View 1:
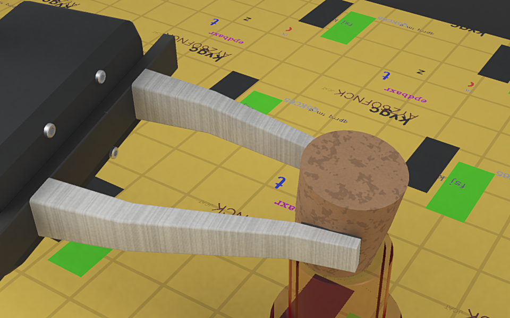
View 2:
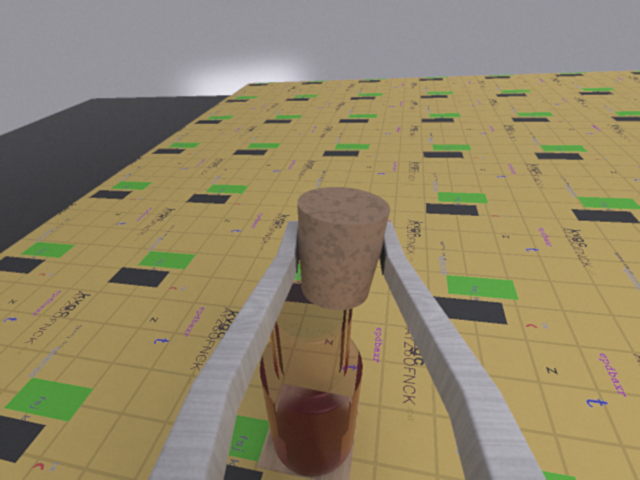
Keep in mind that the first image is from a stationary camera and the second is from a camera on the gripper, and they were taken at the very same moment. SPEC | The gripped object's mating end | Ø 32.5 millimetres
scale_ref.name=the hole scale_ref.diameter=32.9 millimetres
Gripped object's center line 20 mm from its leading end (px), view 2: [339, 247]
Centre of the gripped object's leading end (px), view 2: [335, 287]
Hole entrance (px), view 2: [309, 307]
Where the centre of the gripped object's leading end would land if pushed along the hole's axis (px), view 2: [334, 307]

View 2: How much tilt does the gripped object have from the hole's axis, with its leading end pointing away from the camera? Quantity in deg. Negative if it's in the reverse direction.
-8

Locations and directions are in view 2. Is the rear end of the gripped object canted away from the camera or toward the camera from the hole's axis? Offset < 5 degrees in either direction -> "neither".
Away
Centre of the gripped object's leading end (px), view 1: [334, 244]
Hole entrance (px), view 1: [341, 246]
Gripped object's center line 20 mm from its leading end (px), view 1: [344, 207]

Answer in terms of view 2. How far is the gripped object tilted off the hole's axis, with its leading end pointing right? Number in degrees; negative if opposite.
-3
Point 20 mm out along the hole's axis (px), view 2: [308, 274]
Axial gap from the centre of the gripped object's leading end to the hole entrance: 12.1 mm
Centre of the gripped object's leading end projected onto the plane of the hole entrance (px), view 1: [333, 267]

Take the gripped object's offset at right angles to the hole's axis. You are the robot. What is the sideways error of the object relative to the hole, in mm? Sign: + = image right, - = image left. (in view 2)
+11.1 mm

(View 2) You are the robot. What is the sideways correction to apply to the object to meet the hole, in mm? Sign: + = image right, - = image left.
-11.1 mm
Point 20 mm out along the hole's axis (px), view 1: [343, 206]

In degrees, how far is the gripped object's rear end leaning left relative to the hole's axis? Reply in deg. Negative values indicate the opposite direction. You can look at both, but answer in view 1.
-7

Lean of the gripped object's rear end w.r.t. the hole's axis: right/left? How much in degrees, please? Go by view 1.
Right, 7 degrees

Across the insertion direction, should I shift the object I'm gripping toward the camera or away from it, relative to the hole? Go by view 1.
I should shift it away from the camera.

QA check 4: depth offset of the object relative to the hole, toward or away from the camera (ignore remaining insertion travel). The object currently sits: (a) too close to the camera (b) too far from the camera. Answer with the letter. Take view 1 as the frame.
a
